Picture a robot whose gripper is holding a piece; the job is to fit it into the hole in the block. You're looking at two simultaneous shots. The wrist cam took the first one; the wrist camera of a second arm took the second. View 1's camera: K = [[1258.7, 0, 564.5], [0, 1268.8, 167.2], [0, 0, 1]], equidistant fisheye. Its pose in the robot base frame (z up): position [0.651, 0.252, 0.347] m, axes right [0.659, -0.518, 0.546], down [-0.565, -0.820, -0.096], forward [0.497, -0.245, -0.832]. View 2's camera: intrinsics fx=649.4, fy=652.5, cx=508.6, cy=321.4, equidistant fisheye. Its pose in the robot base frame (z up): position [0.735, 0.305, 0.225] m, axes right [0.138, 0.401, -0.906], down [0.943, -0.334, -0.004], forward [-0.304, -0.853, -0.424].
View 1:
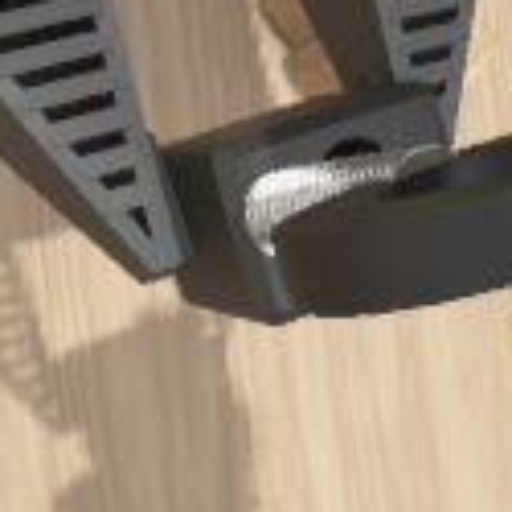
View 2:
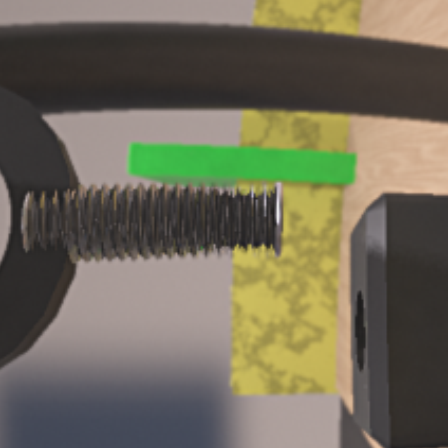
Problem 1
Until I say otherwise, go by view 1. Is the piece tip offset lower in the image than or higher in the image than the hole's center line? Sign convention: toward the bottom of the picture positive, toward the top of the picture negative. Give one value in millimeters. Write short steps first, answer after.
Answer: Tip at (286, 214), hole at (357, 181)
Gap along the axis ≈ 10.3 mm
Pushed straight in, it lands at (252, 212)
Its miss has a component of 32.9 px toward the bottom of the picture
Scale that way ≈ 8.51 px/mm
Offset = 32.9 / 8.51 = 3.9 mm
Final answer: 3.9
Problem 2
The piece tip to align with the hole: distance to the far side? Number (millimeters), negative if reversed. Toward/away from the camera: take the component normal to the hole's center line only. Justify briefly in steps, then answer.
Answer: View 1: tip at (286, 214), hole at (357, 181)
View 2: tip at (281, 219), hole at (359, 331)
Let g be the gap along the axis, d the offset away from view 1's camera, and s the offset downward in view 1
s ≈ 3.9 mm
In view 1 it looks -7.9 mm out along the axis: 0.44 g + 0.9 d - 0.03 s = -7.9
In view 2 it looks 10.2 mm out along the axis: 0.99 g + 0.04 d + 0.11 s = 10.2
Solving: g = 10.4 mm, d = -13.7 mm
Final answer: 13.7
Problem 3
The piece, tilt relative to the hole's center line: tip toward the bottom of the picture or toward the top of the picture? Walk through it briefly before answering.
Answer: Tip at (286, 214)
30 mm back along its center line: (418, 202)
If it were straight, that would be at (418, 220)
The difference has a component of 17.3 px toward the top of the picture
At about 11.47 px/mm, that's 17.3 / 11.47 = 1.5 mm
Its tail end leans asin(1.5 / 30) = 3° that way, so its tip points toward the bottom of the picture
Final answer: Down
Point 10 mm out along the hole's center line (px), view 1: (396, 180)
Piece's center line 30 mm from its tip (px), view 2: (55, 224)
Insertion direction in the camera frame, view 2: [0.94, -0.01, 0.34]
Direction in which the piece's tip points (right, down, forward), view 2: [0.92, -0.03, 0.39]
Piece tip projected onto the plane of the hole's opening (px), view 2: (359, 220)
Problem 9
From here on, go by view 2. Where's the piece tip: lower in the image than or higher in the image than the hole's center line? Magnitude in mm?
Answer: Higher, 14.2 mm
